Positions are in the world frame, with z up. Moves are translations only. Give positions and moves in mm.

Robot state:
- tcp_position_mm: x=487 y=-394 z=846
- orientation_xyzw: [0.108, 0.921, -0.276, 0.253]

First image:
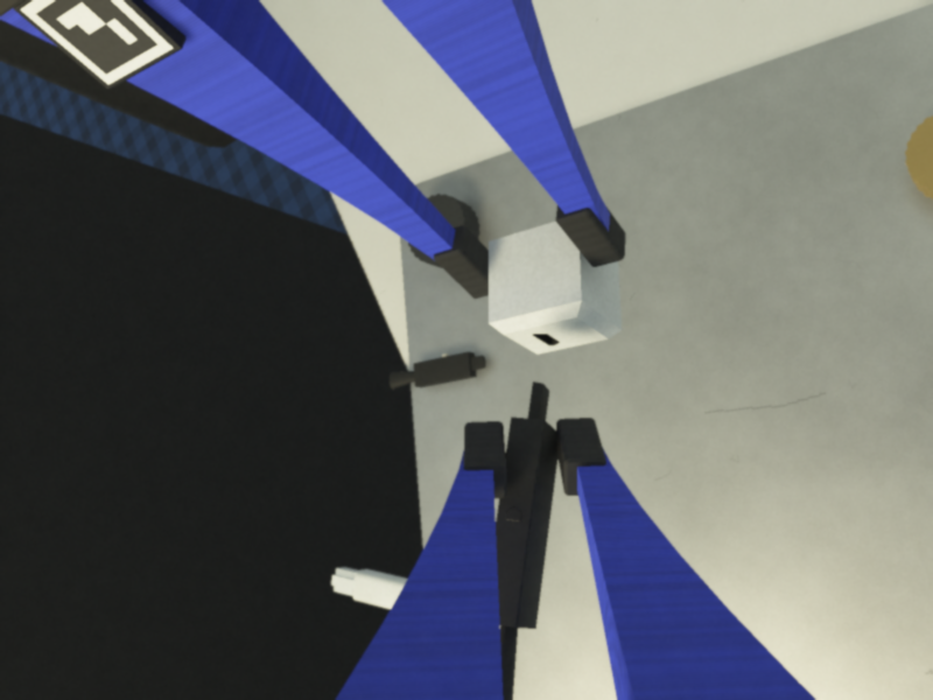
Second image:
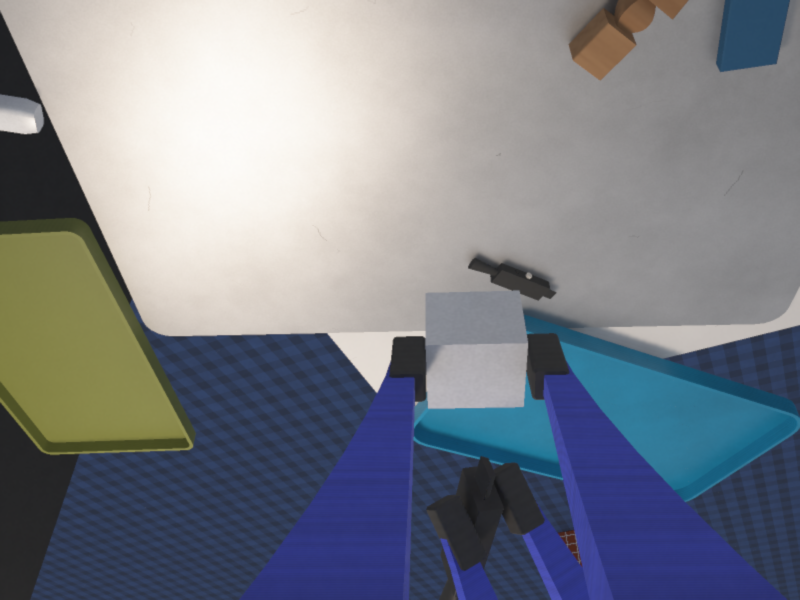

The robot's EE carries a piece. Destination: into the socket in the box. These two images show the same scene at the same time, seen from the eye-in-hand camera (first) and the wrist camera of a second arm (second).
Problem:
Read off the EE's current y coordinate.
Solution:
-394
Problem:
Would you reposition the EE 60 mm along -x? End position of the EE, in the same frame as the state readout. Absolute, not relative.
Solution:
x=427 y=-394 z=846
